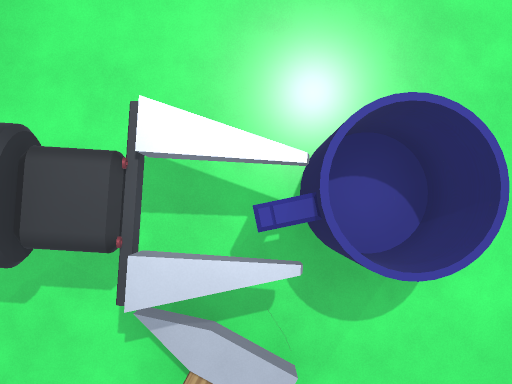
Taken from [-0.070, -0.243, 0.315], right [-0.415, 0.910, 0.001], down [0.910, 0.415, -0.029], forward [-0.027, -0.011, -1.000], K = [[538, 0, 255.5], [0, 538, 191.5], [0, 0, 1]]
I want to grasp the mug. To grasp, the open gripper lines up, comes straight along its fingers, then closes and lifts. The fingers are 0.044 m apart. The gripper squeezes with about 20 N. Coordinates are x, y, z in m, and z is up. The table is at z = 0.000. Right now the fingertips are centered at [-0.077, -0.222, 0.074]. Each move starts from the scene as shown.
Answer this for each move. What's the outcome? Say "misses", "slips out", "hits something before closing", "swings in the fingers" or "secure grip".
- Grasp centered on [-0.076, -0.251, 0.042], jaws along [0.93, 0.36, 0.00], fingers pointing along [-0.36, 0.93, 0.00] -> misses
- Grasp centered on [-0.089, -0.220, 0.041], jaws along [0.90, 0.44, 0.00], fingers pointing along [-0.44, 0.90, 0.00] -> secure grip
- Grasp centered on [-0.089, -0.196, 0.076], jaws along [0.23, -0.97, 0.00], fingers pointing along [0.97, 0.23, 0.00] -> hits something before closing
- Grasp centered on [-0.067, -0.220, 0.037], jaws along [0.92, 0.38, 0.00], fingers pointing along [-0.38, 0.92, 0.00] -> secure grip
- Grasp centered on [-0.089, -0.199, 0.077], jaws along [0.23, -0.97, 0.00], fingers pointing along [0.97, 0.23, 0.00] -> hits something before closing
